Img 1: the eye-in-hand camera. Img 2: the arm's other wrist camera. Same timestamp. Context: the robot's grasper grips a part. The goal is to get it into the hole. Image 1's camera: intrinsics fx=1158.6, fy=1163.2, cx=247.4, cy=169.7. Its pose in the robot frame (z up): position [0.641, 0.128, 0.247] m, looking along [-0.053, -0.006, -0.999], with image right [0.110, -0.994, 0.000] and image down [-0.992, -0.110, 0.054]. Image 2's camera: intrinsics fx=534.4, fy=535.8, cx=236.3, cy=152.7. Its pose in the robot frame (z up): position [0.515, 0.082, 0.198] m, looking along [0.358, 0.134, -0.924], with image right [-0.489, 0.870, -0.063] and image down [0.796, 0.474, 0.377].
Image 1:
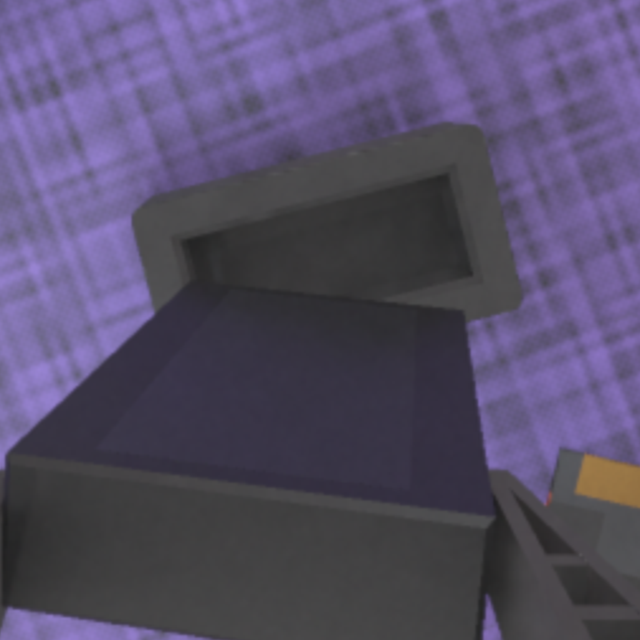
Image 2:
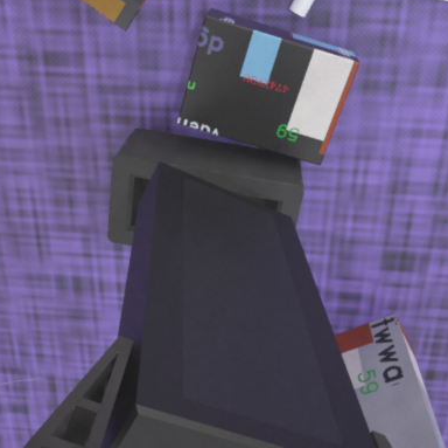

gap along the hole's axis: 14.7 mm
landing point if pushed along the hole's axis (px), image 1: (316, 324)
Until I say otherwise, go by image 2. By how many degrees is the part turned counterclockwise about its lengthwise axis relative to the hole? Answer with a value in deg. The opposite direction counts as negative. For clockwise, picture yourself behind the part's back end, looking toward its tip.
-19
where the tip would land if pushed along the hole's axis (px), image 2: (220, 189)
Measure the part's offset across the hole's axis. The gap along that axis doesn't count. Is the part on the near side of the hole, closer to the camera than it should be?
Yes
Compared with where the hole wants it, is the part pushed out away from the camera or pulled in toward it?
Pulled in
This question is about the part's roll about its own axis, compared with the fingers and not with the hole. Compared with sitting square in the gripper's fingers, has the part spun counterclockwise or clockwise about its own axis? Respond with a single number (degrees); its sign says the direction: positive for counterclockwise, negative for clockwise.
-4
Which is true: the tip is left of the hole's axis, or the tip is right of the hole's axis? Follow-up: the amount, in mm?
right, 4.4 mm
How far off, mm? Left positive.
-4.4 mm
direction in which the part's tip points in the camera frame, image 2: [-0.09, -0.40, 0.91]
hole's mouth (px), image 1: (327, 259)
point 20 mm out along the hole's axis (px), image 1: (335, 273)
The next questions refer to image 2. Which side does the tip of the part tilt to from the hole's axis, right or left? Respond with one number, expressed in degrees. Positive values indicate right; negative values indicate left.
-9
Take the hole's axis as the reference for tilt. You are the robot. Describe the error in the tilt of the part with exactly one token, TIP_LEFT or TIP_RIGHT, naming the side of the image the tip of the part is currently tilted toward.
TIP_LEFT
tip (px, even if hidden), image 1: (321, 339)
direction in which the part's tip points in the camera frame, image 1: [0.15, -0.09, 0.98]
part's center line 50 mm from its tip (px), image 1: (290, 422)
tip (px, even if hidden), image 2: (216, 208)
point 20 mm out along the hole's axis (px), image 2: (195, 243)
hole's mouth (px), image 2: (202, 215)
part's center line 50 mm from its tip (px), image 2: (227, 303)
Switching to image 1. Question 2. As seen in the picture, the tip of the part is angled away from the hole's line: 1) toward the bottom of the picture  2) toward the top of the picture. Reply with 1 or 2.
2
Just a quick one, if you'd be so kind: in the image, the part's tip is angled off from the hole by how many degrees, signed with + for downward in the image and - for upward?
-2°
